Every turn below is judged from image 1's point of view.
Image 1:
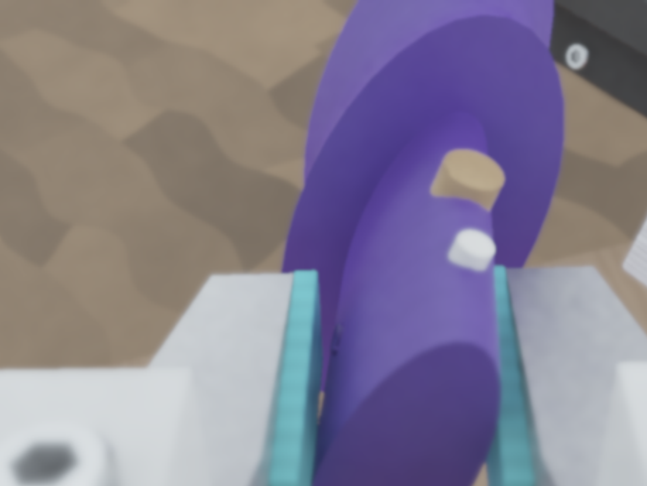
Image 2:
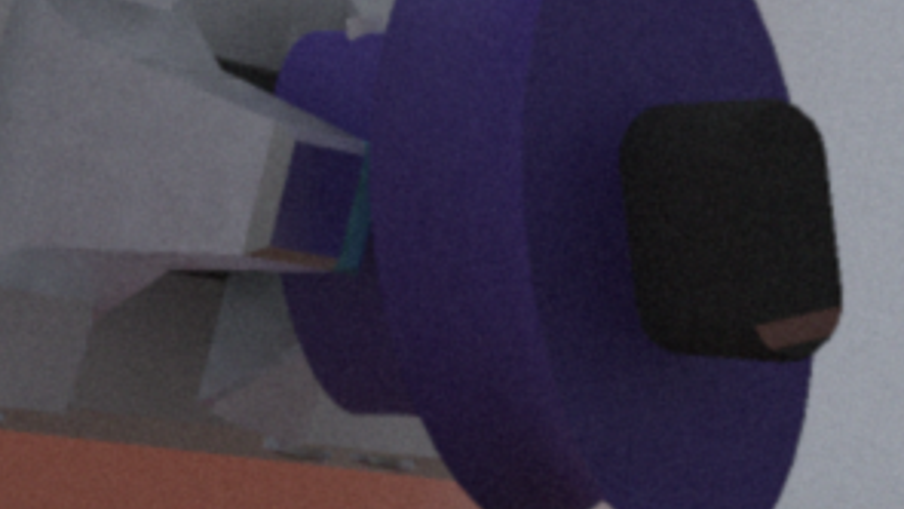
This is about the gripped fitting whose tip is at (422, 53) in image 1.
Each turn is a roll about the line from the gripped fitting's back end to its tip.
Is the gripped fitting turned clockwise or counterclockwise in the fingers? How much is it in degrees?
19° clockwise
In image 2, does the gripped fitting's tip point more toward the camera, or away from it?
Toward
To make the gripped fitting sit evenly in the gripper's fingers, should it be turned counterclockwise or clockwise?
Counterclockwise
